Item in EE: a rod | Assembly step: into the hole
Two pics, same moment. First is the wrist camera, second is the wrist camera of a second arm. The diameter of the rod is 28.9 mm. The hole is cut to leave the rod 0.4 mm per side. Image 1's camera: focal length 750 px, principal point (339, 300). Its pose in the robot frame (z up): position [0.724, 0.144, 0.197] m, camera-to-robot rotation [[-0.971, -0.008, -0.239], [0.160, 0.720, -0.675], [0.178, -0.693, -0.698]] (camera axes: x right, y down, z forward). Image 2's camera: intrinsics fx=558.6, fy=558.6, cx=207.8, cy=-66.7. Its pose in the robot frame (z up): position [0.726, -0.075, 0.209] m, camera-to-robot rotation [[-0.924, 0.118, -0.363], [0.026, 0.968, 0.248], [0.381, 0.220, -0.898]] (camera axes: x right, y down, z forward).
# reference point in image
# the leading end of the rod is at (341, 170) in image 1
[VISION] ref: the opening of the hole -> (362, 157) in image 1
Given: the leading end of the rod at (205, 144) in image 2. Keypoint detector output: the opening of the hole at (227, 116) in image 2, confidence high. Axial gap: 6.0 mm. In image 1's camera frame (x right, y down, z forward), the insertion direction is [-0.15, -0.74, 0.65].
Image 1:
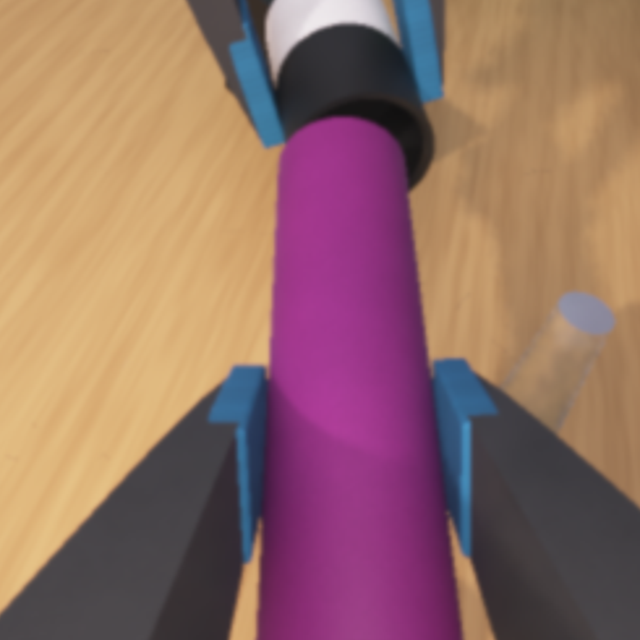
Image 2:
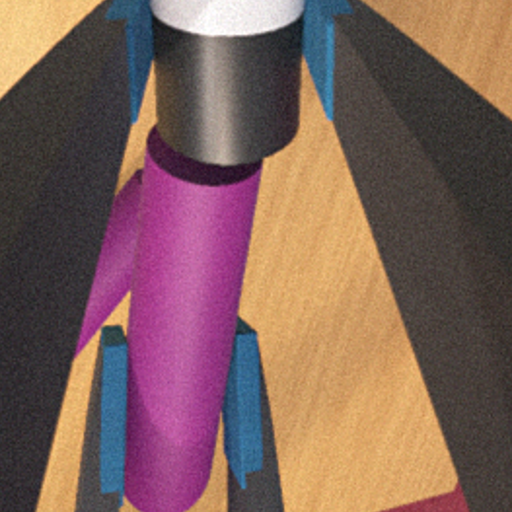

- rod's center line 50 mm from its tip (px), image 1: (348, 346)
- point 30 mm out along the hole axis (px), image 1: (387, 246)
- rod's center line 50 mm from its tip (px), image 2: (183, 306)
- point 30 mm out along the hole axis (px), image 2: (228, 216)
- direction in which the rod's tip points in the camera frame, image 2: [0.12, -0.96, -0.26]
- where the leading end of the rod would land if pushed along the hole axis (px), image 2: (205, 123)
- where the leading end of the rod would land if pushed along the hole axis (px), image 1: (337, 154)

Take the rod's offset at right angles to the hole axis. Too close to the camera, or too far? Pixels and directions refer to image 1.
Too close.

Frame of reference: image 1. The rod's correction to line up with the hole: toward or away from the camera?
Away

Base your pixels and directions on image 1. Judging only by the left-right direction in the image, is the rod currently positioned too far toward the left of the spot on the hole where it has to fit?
Yes

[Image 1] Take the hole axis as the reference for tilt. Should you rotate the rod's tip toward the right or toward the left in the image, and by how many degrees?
Toward the left, 8°

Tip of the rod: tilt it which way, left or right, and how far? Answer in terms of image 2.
8° to the left

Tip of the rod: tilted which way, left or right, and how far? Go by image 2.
8° to the right

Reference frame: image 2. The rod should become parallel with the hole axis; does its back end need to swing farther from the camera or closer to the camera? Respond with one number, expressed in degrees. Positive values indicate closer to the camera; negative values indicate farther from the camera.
-1

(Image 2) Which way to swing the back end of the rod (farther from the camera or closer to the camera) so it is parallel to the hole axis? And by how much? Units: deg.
farther, 1°
